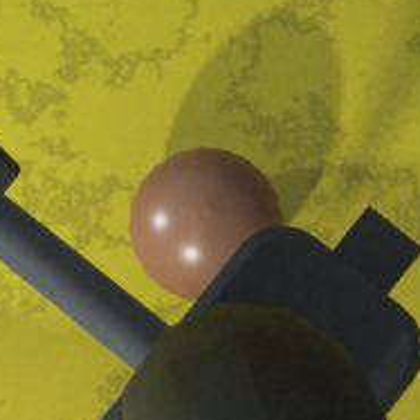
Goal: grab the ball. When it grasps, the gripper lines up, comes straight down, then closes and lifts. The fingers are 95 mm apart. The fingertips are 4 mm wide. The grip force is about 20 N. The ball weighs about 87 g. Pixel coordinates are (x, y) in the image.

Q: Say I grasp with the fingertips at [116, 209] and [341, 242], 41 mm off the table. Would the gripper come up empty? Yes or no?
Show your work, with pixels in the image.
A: Way in: clear.
The fingers overlap it by 25 mm from their tips.
Width at the pads: 62 mm
Once gripped, the pads press on it about 10° from head-on.
Weight: about 87 g
Center of mass: [206, 225], 0 mm horizontally from the middle of where it's gripped
The pads can hold that.
Answer: No
